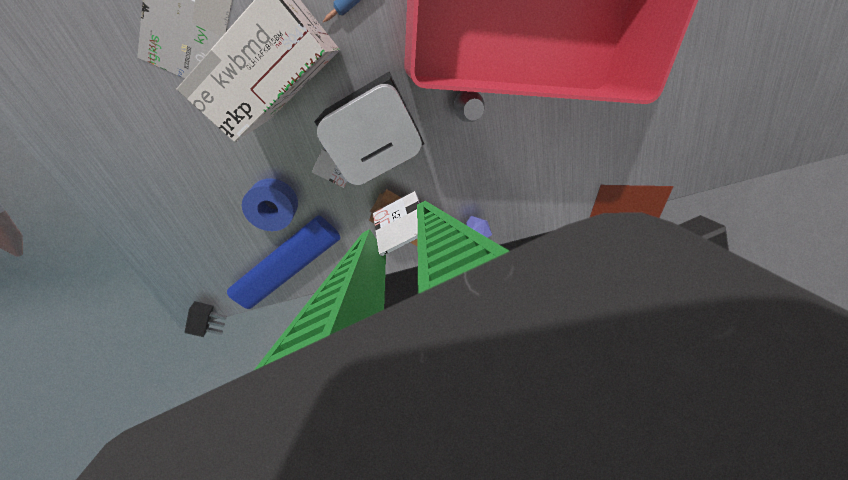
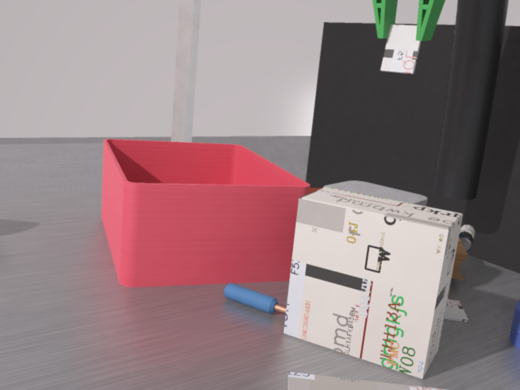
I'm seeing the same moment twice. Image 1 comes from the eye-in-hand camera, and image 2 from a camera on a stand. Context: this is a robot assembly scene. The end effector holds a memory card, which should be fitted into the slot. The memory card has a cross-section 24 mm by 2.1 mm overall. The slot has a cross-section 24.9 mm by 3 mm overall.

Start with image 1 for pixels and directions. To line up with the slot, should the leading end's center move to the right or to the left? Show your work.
Leading end at x=394, y=203, slot at x=376, y=152
Gap along the axis ≈ 81.2 mm
Pushed straight in, it lands at x=391, y=157
Its miss has a component of 14.2 px to the right
Scale that way ≈ 1.43 px/mm
Offset = 14.2 / 1.43 = 9.9 mm
So: left
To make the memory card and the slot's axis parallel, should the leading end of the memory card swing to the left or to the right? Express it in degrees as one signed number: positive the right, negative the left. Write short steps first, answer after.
Leading end at x=394, y=203
30 mm back along its center line: x=403, y=240
If it were straight, that would be at x=396, y=231
The difference has a component of 6.8 px to the right
At about 2.3 px/mm, that's 6.8 / 2.3 = 3.0 mm
Its rear end leans asin(3.0 / 30) = 6° that way, so its leading end points to the left
So: 6
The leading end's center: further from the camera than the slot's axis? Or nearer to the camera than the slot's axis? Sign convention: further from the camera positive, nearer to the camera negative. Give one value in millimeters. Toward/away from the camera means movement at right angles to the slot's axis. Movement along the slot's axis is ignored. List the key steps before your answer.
Image 1: leading end at x=394, y=203, slot at x=376, y=152
Image 2: leading end at x=396, y=72, slot at x=383, y=190
Let g be the gap along the axis, d the offset away from image 1's camera, and s the offset to the right in image 1
s ≈ 9.9 mm
In image 1 it looks 24.1 mm out along the axis: 0.26 g + 0.96 d - 0.07 s = 24.1
In image 2 it looks 81.6 mm out along the axis: 0.98 g + 0.11 d + 0.16 s = 81.6
Solving: g = 81.2 mm, d = 3.8 mm
So: 3.8
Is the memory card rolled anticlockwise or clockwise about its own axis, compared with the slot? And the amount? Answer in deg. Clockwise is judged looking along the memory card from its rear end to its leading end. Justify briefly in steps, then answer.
Across its leading end, its midline runs from x=374, y=214 to x=415, y=192
Matched to the slot, that would run from x=374, y=214 to x=415, y=192
So it's rolled about 0°
So: 0°
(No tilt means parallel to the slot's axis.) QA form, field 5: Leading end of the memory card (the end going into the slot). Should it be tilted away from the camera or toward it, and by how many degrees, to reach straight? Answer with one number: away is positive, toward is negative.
9°
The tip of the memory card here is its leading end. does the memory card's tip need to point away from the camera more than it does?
yes
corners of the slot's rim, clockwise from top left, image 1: x=360, y=159, x=391, y=142, x=393, y=145, x=362, y=162
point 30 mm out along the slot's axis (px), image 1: x=376, y=165
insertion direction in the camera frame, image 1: [-0.10, -0.50, 0.86]
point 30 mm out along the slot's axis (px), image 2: x=389, y=148
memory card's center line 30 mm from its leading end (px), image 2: x=406, y=28
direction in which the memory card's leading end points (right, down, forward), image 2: [-0.21, 0.98, 0.08]
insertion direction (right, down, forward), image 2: [-0.09, 0.97, 0.23]
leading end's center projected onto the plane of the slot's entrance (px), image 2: x=380, y=187
